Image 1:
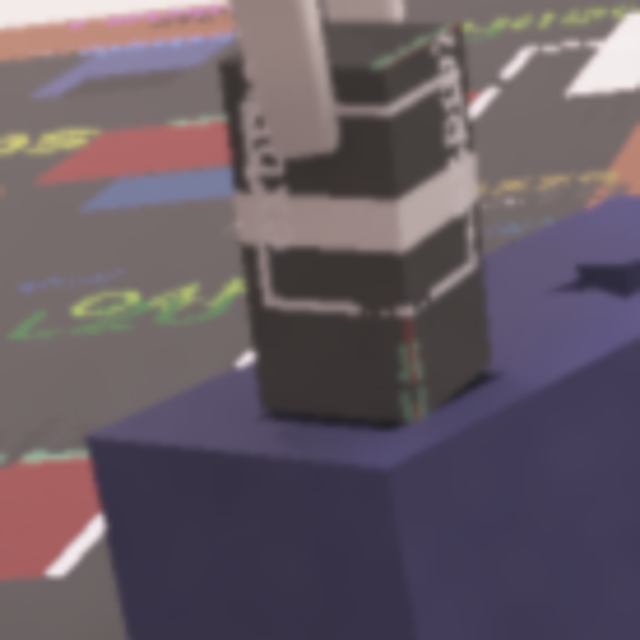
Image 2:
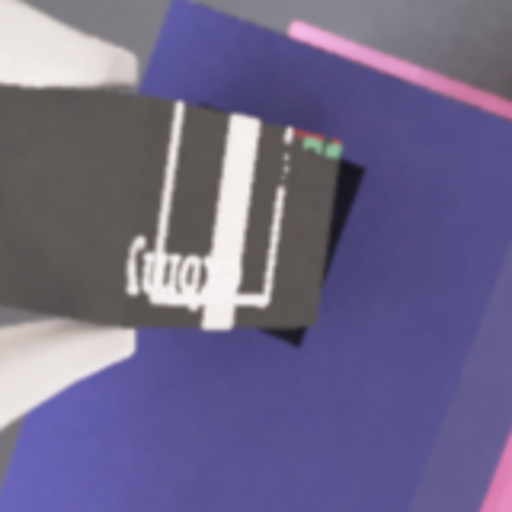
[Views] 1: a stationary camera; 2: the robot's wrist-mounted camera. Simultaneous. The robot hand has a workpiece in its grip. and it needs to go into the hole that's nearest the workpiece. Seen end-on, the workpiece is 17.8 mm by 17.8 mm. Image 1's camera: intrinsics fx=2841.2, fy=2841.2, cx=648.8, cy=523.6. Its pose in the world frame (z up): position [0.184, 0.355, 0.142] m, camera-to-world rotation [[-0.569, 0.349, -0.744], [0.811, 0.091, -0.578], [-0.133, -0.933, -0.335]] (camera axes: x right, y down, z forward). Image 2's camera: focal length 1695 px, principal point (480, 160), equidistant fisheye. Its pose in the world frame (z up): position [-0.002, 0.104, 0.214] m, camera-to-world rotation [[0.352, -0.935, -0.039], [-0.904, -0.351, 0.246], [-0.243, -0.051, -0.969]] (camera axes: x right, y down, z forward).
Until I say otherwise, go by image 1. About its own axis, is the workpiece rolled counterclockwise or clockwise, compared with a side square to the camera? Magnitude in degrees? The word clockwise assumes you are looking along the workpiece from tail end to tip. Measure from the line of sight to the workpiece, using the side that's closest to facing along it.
28° clockwise
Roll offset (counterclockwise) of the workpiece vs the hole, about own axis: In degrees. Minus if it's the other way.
14
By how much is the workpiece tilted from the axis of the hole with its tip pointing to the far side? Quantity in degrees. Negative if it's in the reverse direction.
4
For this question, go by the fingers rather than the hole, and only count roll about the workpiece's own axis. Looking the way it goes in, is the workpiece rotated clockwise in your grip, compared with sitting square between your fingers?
Yes
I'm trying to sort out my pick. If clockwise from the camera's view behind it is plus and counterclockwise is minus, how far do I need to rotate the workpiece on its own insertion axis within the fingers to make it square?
-6°
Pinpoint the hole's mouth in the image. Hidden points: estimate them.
(381, 396)
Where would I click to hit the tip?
(377, 385)
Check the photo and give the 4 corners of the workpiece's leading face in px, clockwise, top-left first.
(259, 409), (339, 351), (492, 362), (419, 422)
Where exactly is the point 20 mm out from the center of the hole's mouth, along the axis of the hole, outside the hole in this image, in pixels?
(348, 207)
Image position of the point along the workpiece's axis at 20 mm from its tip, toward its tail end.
(358, 197)
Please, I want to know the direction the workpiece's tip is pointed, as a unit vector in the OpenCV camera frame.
[0.06, 0.92, 0.39]
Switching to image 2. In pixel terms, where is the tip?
(245, 221)
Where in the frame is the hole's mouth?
(249, 223)
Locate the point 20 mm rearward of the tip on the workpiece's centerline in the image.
(141, 209)
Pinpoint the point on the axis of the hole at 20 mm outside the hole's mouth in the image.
(163, 220)
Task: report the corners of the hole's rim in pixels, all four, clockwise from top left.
(200, 101), (366, 168), (299, 348), (137, 276)
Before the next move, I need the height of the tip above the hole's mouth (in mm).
1.2
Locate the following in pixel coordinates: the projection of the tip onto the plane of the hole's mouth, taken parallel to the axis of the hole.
(250, 222)
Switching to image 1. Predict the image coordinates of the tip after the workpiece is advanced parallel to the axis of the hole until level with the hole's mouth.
(379, 396)
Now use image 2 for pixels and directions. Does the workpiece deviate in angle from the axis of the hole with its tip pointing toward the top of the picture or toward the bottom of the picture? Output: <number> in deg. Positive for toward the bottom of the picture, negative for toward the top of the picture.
2
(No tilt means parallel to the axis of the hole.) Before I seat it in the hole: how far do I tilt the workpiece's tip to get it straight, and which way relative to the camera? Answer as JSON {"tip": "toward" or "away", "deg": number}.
{"tip": "away", "deg": 5}
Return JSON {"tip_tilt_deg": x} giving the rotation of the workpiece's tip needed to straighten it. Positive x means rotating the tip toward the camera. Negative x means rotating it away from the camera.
{"tip_tilt_deg": -5}
